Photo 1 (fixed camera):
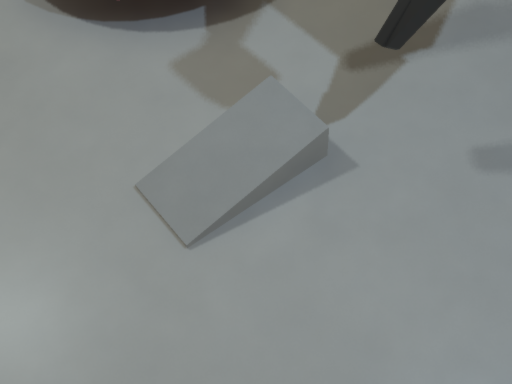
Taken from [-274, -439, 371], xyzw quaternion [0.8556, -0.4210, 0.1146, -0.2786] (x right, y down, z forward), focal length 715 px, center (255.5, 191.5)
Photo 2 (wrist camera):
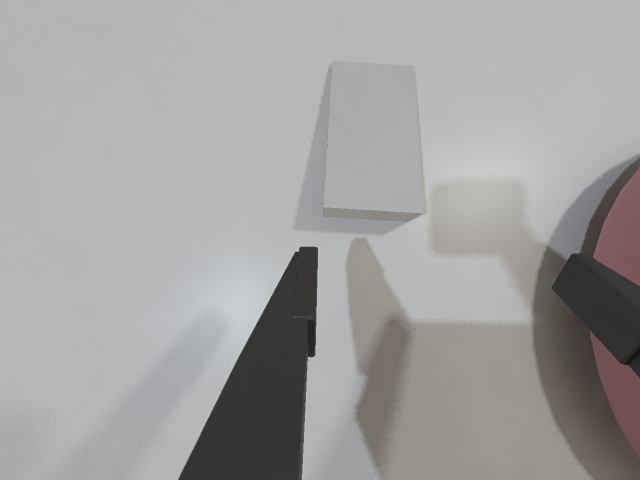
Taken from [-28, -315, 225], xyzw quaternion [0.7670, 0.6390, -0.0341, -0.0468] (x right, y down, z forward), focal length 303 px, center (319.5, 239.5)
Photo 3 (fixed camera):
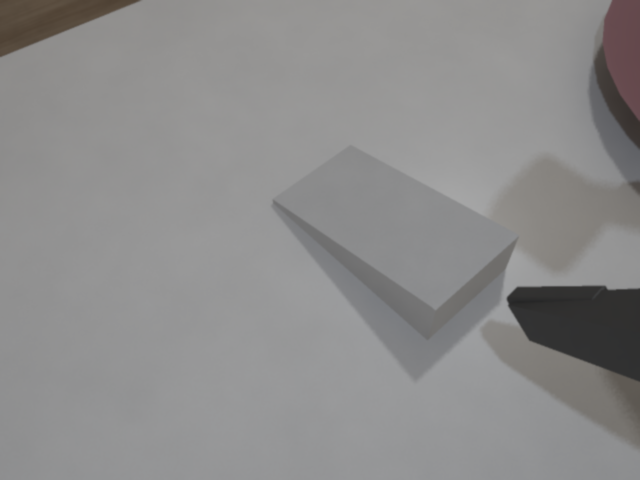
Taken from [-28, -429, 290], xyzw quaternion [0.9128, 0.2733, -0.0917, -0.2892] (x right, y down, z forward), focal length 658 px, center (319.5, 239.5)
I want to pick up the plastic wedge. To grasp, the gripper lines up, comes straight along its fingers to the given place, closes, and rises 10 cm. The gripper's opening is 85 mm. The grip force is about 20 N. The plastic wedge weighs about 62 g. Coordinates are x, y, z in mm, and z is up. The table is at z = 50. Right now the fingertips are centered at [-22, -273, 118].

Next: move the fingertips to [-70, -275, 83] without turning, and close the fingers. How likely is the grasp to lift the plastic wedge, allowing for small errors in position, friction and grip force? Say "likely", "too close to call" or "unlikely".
unlikely

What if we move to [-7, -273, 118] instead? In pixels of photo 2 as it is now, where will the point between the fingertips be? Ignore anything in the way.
[448, 311]
